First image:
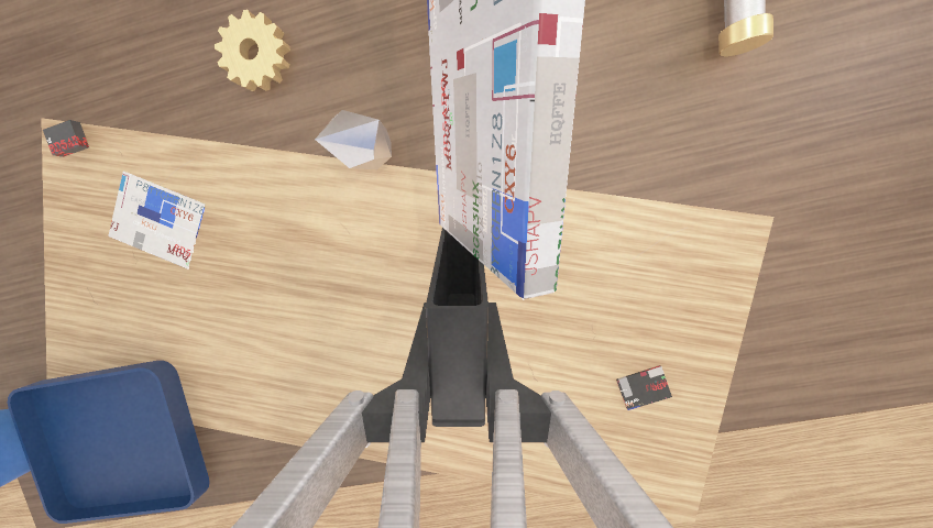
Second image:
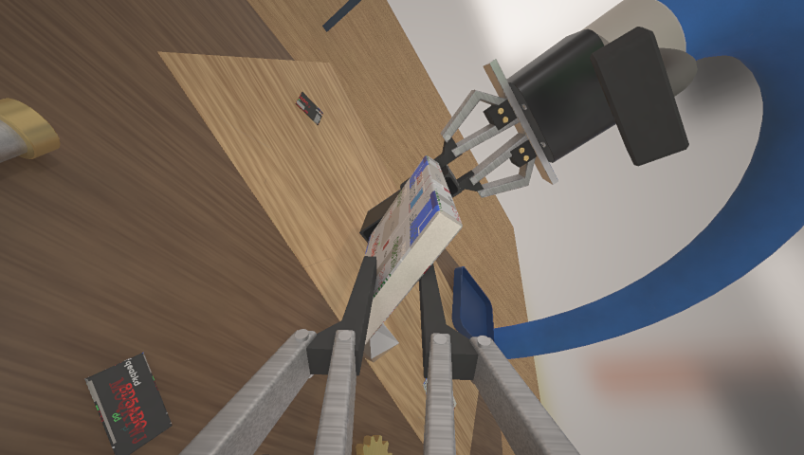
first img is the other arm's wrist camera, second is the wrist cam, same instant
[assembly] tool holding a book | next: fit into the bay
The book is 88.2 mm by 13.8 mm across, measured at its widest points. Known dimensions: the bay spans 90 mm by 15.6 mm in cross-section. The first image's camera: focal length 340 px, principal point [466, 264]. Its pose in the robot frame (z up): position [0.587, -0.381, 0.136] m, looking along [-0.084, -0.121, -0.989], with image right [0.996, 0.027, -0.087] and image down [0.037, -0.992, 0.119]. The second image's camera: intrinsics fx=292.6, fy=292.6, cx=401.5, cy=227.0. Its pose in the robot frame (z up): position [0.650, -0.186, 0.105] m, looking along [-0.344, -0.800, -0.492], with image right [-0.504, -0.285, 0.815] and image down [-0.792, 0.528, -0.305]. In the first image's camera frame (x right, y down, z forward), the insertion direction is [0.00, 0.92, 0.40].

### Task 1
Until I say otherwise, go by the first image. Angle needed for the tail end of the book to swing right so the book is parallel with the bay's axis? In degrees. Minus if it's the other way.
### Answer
1.2
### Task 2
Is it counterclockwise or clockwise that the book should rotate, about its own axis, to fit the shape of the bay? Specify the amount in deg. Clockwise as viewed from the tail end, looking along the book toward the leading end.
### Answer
Clockwise, 21.5 deg
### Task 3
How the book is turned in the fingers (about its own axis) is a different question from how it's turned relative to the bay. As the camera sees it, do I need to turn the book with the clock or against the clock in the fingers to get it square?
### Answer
against
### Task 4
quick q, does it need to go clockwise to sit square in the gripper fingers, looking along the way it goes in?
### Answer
no
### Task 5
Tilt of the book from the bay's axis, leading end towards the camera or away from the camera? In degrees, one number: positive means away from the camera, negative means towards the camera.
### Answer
0.1
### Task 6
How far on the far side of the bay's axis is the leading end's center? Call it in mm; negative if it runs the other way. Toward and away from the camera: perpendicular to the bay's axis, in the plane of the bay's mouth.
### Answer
-0.4
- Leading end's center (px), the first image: [484, 250]
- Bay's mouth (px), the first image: [459, 251]
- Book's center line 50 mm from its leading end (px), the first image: [484, 125]
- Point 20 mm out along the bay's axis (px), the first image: [459, 206]
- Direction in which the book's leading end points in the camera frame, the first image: [0.02, 0.91, 0.41]
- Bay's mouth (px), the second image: [408, 212]
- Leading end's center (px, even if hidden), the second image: [402, 203]
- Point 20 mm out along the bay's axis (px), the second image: [408, 222]
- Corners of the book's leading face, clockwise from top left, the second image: [426, 155], [438, 163], [381, 244], [369, 238]
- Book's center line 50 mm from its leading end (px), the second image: [400, 229]
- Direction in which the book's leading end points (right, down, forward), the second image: [0.02, -0.43, 0.90]
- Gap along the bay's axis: 0.5 mm
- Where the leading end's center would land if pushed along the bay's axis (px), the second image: [402, 203]
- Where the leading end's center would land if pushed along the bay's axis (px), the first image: [484, 252]
